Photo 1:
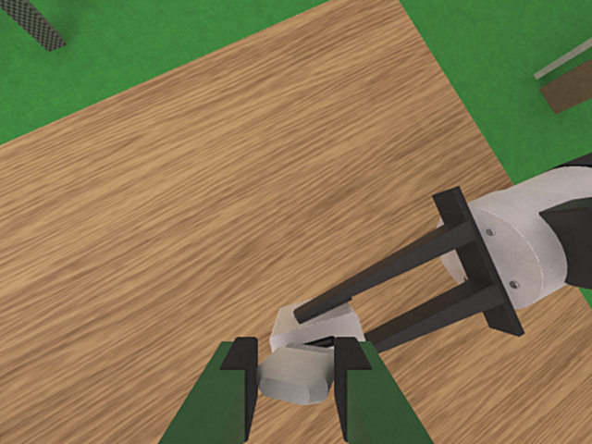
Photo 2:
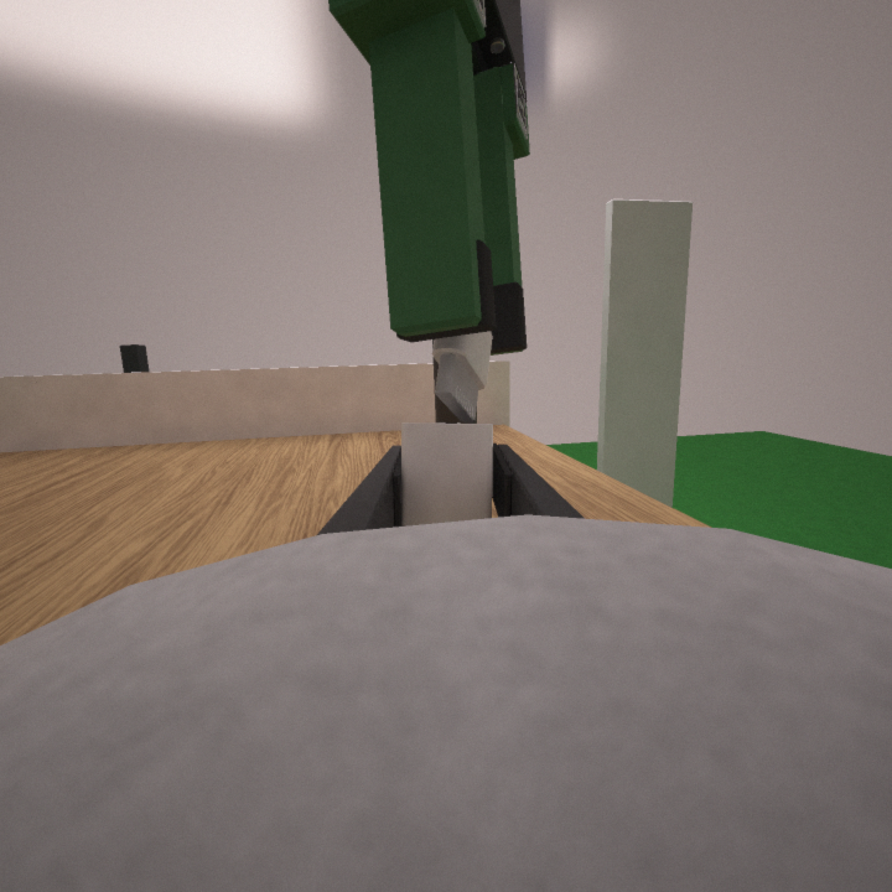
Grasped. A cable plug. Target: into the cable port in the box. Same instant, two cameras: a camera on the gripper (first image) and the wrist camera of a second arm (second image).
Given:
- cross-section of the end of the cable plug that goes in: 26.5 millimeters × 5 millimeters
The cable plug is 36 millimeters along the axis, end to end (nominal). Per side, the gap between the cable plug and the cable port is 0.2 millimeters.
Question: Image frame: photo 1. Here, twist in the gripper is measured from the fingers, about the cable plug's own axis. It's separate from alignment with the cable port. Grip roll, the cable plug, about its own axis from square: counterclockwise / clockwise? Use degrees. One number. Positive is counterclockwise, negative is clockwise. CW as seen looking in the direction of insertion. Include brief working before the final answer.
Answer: Across its leading end, its midline runs from (287, 347) to (338, 354)
Square in the fingers, that would run from (287, 347) to (338, 354)
So it's rolled about 0°
Answer: 0
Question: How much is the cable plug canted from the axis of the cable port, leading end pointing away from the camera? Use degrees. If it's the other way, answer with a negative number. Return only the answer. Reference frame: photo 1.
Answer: 2
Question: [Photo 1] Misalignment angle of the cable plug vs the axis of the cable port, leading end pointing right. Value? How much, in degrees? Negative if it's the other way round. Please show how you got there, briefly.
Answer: Leading end at (311, 350)
30 mm back along its center line: (289, 382)
If it were straight, that would be at (315, 385)
The difference has a component of 25.2 px left
At about 2.61 px/mm, that's 25.2 / 2.61 = 9.7 mm
Its back end leans asin(9.7 / 30) = 19° that way, so its leading end points right
Answer: 19
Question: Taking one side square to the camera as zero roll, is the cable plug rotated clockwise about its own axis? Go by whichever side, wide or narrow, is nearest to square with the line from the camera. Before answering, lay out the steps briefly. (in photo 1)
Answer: Across its leading end, its midline runs from (287, 347) to (338, 354)
Square to the camera, that would run from (291, 332) to (333, 370)
So it's rolled about 35° counterclockwise
Answer: No
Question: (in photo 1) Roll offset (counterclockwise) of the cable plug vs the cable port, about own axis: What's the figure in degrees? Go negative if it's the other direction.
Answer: -16
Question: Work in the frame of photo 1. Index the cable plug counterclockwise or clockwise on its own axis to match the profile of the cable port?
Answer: Counterclockwise
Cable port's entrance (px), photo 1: (311, 346)
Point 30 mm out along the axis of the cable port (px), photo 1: (314, 378)
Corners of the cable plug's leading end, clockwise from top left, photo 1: (287, 342), (338, 349), (338, 360), (287, 352)
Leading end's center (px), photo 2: (456, 408)
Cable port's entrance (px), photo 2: (456, 423)
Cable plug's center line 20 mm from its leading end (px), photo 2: (464, 348)
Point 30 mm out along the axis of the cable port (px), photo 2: (457, 322)
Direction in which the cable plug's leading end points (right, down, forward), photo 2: [-0.13, 0.96, -0.26]
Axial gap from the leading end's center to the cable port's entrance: 4.4 mm
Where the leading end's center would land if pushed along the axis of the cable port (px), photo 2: (455, 423)
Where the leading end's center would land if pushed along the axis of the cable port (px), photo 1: (311, 347)
